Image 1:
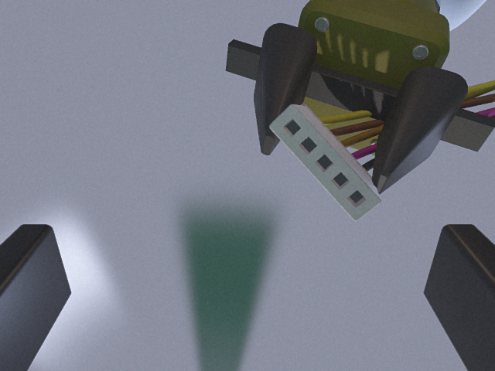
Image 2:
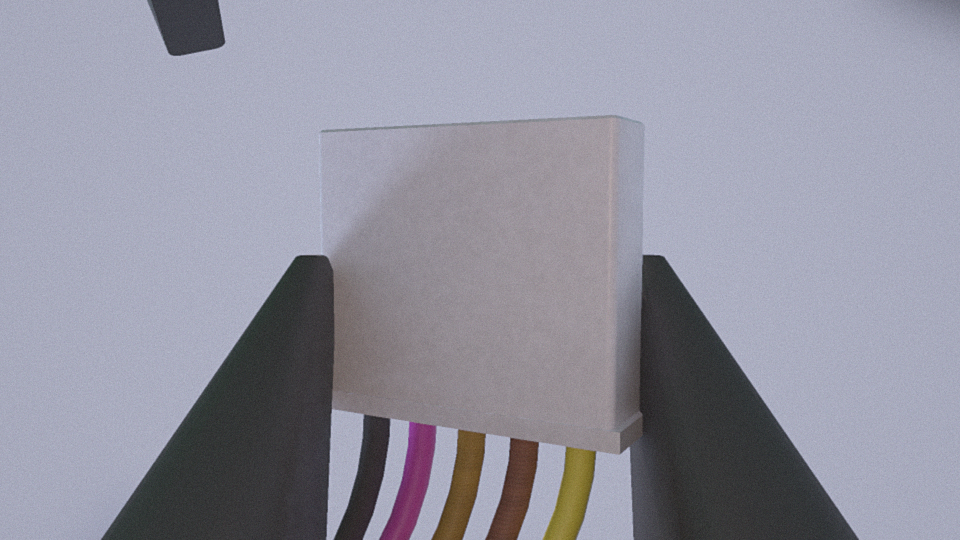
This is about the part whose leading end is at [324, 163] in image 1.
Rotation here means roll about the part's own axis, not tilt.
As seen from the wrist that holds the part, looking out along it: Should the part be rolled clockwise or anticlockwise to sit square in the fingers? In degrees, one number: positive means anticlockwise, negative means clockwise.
-29
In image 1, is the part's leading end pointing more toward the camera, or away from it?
toward
